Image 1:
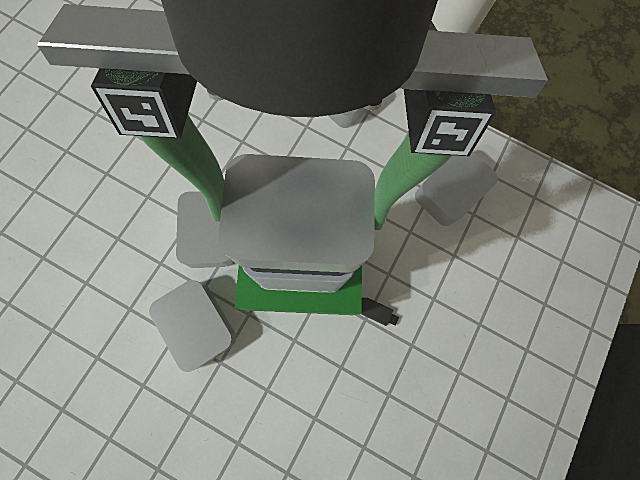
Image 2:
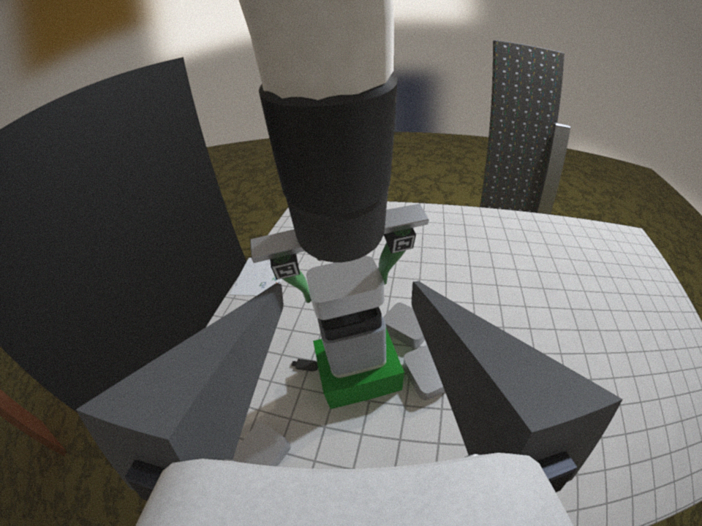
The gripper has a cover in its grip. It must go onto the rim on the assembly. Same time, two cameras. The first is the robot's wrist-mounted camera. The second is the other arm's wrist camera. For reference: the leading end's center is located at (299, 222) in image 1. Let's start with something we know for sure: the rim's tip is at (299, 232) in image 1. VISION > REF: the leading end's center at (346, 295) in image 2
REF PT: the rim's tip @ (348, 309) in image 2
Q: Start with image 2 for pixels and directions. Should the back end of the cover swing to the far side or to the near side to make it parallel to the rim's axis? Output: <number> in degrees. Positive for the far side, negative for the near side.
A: 0
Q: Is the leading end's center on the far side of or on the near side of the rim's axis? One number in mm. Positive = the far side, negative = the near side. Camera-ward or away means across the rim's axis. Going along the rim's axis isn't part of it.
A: 0.0
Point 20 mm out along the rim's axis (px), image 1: (299, 222)
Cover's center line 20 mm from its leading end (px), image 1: (298, 209)
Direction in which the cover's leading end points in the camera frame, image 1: [-0.04, 0.22, 0.97]
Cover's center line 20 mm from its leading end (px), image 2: (344, 279)
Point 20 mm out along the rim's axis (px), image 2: (346, 294)
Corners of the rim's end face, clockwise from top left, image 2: (316, 301), (371, 288), (383, 317), (323, 332)
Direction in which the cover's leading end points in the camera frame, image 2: [0.10, 0.76, 0.64]
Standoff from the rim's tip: 19.3 mm
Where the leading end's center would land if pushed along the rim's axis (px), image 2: (348, 309)
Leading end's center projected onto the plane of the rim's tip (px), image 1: (299, 232)
